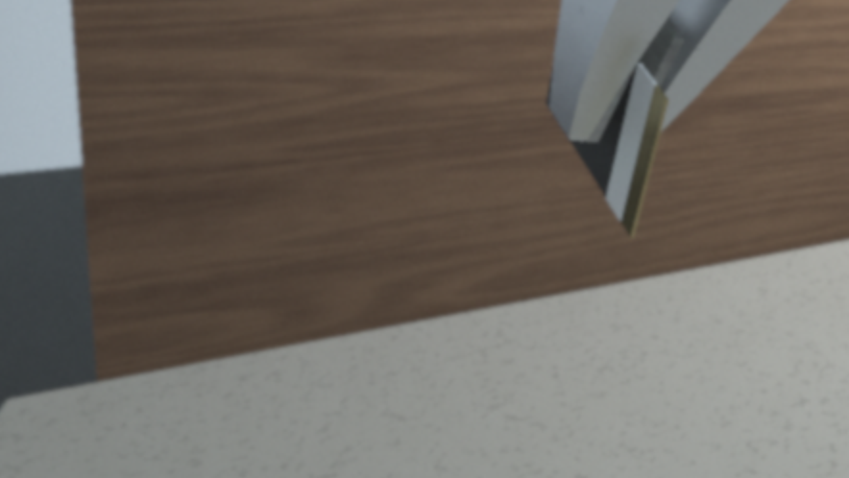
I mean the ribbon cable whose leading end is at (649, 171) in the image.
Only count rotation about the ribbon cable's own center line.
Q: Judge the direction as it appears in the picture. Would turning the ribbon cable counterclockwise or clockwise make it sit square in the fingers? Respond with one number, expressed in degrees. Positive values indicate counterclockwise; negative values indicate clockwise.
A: -14.0
